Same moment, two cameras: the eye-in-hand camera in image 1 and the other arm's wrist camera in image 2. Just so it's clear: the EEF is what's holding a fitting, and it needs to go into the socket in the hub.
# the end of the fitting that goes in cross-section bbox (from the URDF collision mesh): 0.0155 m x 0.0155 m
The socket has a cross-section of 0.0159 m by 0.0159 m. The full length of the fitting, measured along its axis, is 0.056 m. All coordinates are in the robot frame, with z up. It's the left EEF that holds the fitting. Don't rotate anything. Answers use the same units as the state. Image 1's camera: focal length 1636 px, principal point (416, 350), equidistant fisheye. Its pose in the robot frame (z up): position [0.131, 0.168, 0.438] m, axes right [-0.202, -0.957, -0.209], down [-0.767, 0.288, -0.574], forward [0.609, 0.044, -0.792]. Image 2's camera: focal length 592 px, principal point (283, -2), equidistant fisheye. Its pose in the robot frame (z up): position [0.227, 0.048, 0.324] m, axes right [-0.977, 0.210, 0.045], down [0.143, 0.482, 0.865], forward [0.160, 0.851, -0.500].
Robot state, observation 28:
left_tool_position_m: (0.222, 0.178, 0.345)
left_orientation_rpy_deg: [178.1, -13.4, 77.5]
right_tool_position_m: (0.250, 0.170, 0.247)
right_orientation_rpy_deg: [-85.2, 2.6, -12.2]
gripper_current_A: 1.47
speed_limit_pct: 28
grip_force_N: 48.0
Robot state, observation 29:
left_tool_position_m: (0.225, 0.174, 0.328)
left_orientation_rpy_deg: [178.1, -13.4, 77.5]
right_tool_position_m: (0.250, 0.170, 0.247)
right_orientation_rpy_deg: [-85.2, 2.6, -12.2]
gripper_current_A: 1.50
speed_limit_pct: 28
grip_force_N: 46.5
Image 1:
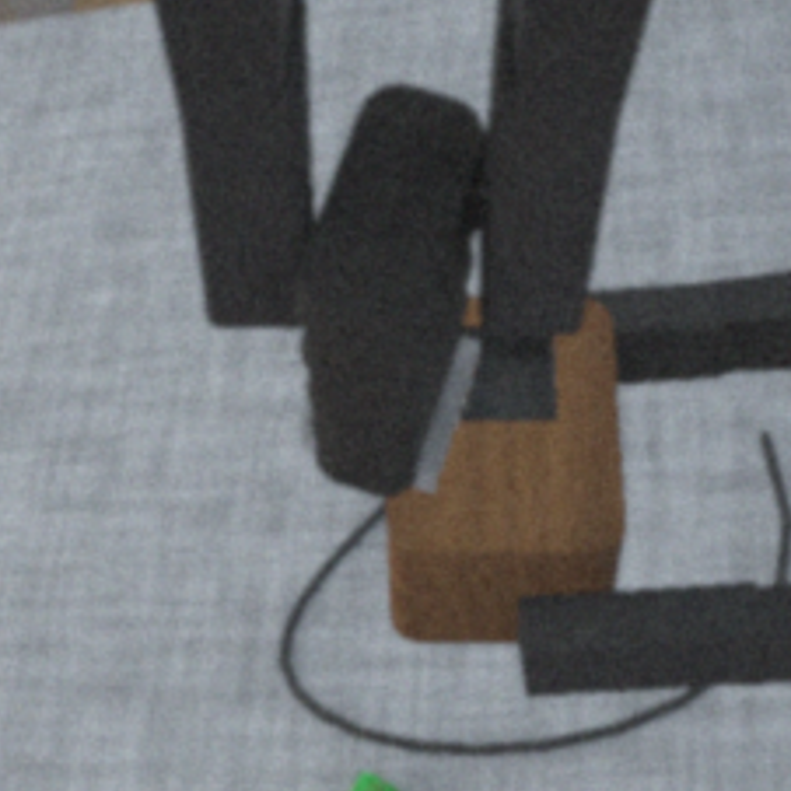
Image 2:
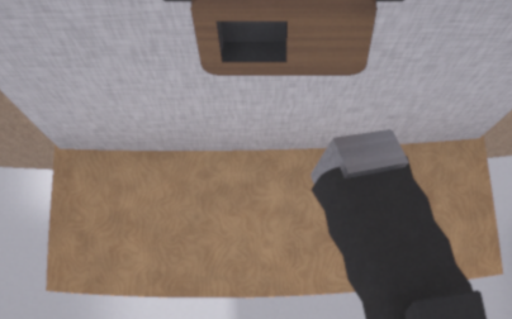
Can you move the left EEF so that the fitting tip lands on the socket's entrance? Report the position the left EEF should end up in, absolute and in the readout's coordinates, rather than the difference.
(0.244, 0.161, 0.303)
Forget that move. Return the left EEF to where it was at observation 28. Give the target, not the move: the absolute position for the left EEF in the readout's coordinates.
(0.222, 0.178, 0.345)
